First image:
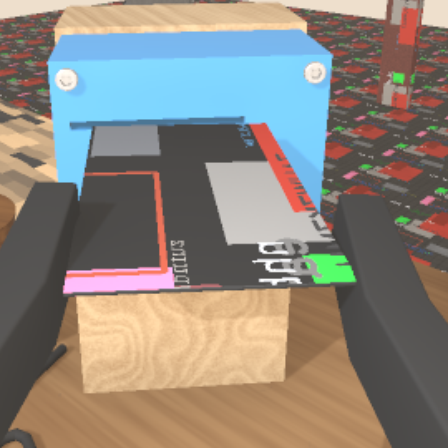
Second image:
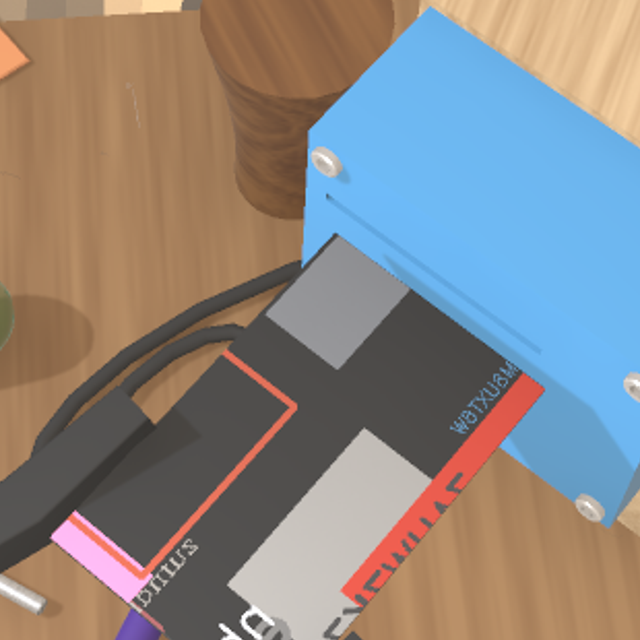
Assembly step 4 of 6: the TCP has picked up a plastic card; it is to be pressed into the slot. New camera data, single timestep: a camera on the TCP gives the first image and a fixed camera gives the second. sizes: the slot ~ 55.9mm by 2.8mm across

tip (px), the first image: (179, 125)
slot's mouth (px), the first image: (158, 123)
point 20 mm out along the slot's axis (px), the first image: (160, 146)
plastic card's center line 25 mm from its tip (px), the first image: (186, 157)
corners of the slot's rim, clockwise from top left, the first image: (69, 122), (244, 116), (244, 124), (70, 130)
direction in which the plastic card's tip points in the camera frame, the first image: [-0.08, -0.36, 0.93]
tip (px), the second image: (438, 309)
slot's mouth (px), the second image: (431, 272)
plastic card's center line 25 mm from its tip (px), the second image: (361, 396)
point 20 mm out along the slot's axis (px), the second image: (370, 340)
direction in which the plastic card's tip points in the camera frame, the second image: [0.63, -0.66, 0.40]
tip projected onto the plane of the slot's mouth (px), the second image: (457, 288)
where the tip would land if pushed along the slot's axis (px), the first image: (178, 119)
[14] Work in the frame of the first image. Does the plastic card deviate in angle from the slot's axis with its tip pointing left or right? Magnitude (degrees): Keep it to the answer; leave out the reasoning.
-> 0.0 deg
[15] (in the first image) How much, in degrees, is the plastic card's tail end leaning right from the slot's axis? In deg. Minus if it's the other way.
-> 0.0
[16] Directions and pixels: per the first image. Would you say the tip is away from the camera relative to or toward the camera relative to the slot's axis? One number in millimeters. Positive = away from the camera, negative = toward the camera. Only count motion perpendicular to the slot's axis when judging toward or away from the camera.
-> -0.3
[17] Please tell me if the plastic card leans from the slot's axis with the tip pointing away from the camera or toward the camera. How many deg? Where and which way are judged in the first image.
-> 0.0 deg
